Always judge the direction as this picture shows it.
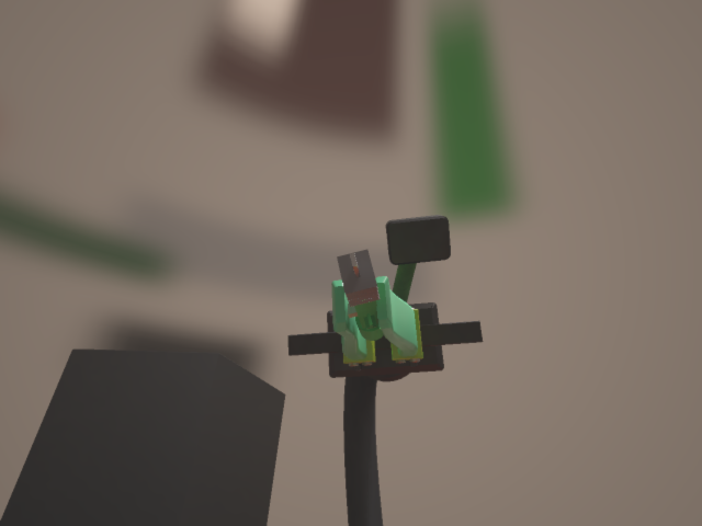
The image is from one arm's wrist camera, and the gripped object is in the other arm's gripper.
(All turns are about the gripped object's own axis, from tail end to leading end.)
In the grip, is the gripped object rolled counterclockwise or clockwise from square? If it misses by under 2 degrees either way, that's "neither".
counterclockwise
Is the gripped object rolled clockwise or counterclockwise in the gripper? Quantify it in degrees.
10.3 degrees counterclockwise
